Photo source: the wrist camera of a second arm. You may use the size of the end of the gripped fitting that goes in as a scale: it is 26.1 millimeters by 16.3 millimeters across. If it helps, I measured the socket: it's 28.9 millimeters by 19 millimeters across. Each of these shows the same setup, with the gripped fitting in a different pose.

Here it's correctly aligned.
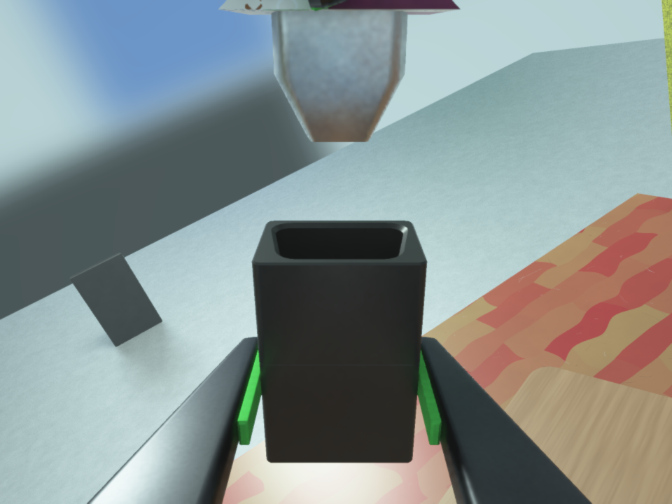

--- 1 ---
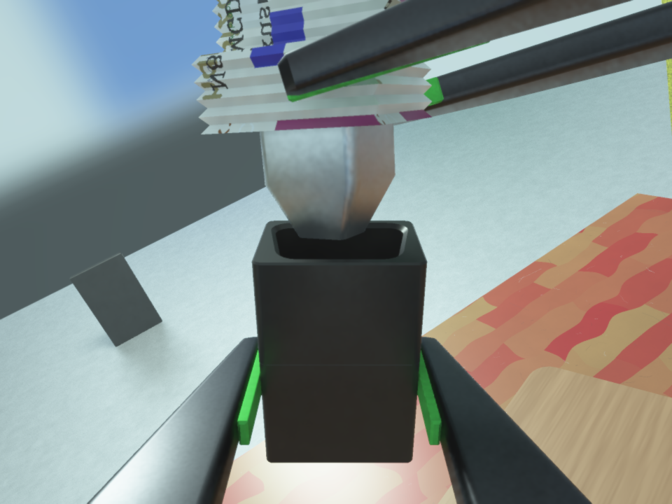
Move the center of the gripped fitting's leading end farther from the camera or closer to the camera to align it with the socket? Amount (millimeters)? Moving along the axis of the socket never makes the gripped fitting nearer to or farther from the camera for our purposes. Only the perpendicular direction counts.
farther, 0.1 mm

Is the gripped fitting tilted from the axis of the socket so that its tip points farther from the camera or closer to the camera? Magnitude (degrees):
closer, 7.9 degrees

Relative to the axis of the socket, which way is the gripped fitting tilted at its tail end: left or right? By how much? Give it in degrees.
left, 3.7 degrees

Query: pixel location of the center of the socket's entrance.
x=339, y=239

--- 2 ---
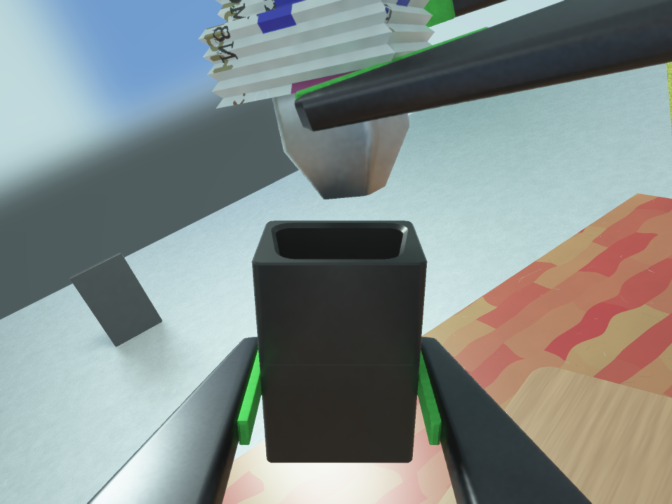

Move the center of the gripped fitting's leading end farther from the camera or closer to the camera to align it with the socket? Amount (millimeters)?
closer, 5.2 mm

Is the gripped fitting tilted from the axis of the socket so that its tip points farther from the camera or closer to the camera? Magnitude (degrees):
closer, 4.8 degrees

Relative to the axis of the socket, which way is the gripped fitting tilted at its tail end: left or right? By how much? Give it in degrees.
left, 10.8 degrees

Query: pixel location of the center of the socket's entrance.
x=339, y=239
